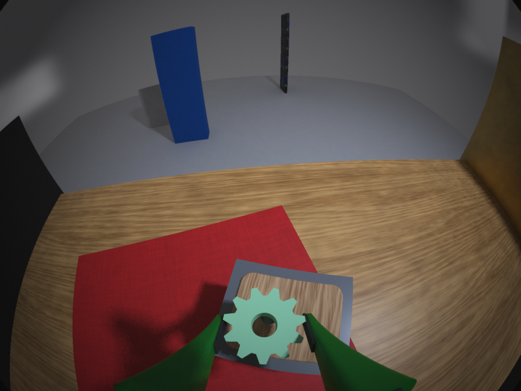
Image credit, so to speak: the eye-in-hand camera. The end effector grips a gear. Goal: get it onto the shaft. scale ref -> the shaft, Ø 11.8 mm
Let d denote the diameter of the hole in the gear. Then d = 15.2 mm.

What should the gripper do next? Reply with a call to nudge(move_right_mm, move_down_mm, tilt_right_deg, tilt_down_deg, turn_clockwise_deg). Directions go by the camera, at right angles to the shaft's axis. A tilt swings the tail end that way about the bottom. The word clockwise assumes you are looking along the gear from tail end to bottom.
nudge(3.5, -8.2, 0, -1, 0)
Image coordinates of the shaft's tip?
(269,315)
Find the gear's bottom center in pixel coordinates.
(264,327)
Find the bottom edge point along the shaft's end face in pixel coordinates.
(269,321)
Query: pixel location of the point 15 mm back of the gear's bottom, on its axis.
(264,325)
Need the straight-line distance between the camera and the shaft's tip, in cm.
14.1 cm
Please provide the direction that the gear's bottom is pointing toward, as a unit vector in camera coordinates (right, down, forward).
[0.01, 0.68, 0.73]
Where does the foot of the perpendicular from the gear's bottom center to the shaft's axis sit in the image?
(269,315)
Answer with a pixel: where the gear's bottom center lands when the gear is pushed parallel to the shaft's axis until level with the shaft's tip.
(264,327)
